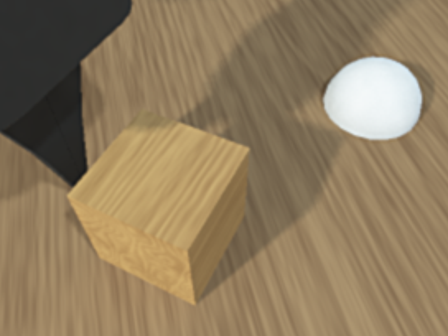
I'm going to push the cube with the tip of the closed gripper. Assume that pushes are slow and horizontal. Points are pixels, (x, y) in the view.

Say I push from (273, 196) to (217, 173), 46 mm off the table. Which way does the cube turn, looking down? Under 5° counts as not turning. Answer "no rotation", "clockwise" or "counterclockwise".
counterclockwise
